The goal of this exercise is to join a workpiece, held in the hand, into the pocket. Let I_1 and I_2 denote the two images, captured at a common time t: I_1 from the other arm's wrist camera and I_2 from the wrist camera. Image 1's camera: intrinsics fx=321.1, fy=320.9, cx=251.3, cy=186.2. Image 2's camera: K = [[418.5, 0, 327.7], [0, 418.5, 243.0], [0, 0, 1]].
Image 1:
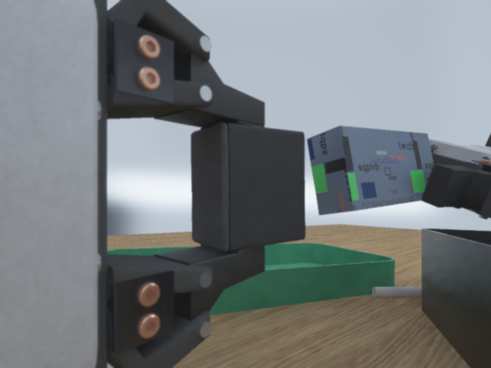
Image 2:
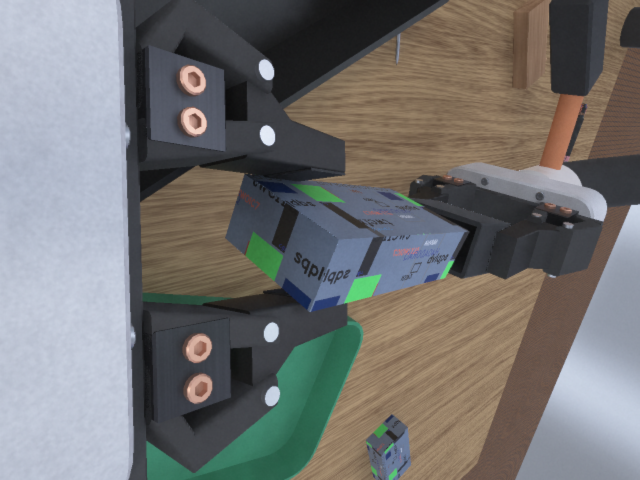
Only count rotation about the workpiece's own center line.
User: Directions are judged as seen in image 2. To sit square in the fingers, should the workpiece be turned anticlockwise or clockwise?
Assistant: Anticlockwise
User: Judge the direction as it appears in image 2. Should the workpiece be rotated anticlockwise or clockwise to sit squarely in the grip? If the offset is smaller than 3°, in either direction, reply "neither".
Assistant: Anticlockwise
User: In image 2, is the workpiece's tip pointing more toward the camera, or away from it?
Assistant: Away
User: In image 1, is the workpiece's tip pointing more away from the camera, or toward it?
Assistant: Toward
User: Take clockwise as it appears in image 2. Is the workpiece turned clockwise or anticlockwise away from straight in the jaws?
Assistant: Clockwise
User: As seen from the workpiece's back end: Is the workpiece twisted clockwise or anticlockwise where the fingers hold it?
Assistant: Clockwise
